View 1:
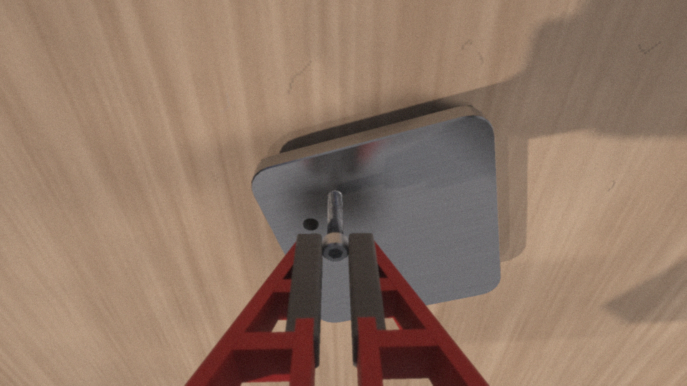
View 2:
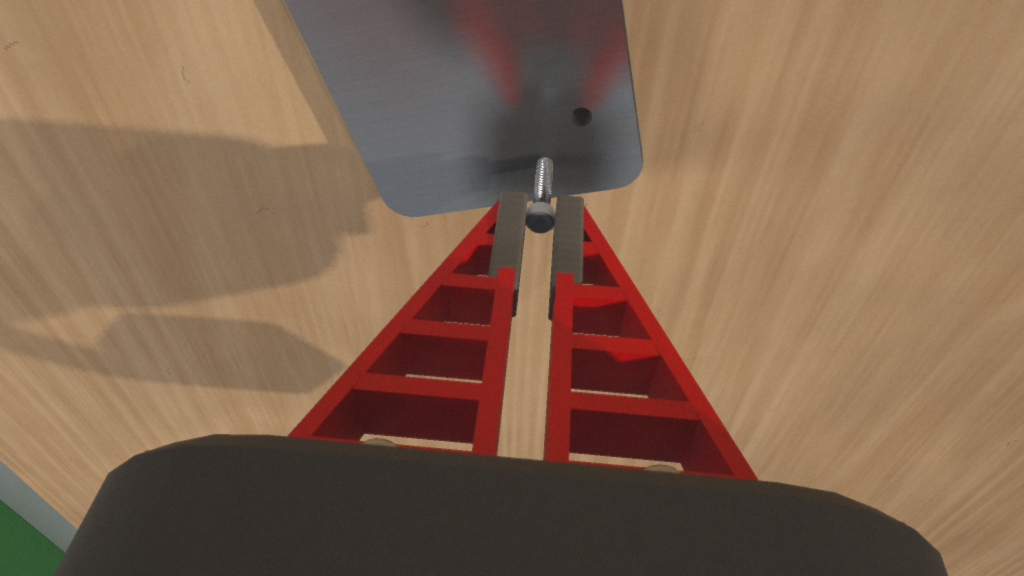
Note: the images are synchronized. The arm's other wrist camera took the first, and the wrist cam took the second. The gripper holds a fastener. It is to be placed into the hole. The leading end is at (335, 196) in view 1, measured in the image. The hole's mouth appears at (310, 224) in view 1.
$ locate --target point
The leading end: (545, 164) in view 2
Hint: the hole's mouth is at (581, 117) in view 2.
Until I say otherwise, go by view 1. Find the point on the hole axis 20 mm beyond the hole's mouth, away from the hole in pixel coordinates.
(306, 275)

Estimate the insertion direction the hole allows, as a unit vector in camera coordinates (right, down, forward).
[-0.03, -0.58, 0.82]

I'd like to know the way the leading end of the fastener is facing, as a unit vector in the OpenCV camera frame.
[-0.03, -0.60, 0.80]

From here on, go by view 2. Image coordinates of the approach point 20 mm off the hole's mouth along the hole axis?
(580, 171)

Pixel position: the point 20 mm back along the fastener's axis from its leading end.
(540, 218)

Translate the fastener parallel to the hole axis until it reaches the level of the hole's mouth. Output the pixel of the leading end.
(545, 158)

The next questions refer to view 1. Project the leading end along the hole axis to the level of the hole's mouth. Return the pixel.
(335, 191)

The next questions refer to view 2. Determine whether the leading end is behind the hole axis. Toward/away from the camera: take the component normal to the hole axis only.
yes

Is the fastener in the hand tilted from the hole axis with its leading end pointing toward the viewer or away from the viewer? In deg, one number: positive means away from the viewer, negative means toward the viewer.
1.3
